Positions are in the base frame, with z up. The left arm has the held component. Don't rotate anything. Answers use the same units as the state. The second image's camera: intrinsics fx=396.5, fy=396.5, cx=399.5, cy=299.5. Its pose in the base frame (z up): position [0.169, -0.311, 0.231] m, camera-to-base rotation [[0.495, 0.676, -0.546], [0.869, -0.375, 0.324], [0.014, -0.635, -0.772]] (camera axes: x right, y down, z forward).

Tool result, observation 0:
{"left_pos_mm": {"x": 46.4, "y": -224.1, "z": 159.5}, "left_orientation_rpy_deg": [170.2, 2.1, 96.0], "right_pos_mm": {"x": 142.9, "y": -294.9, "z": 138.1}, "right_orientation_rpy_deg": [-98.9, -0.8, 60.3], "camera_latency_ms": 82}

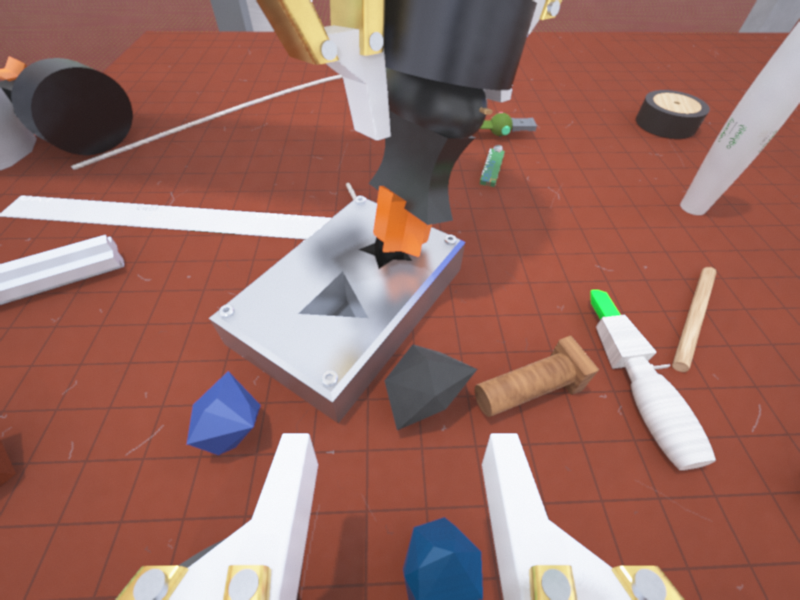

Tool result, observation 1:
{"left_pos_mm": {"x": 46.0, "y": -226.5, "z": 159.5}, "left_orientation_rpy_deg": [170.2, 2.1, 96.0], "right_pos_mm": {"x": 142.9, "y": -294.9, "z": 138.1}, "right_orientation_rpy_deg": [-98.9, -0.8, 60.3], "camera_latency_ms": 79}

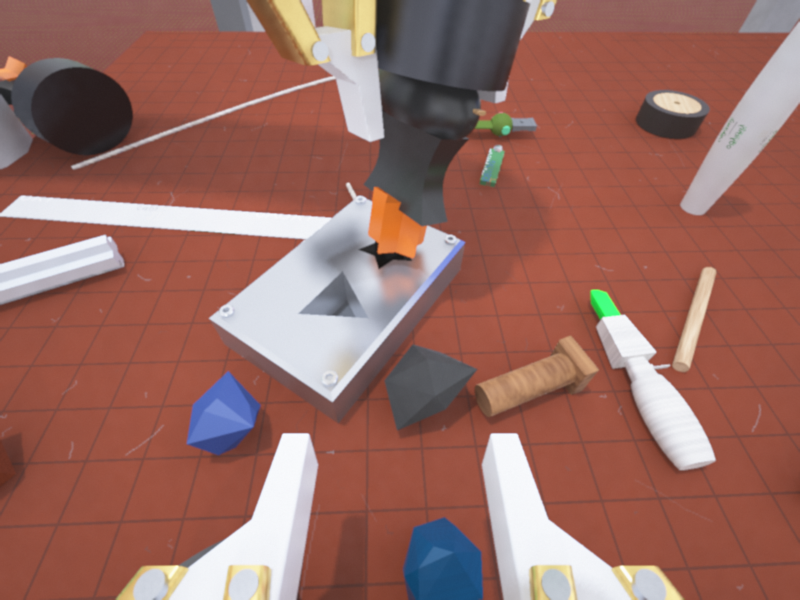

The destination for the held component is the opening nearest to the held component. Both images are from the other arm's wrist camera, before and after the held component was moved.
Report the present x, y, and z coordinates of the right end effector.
{"x": 142.9, "y": -294.9, "z": 138.1}
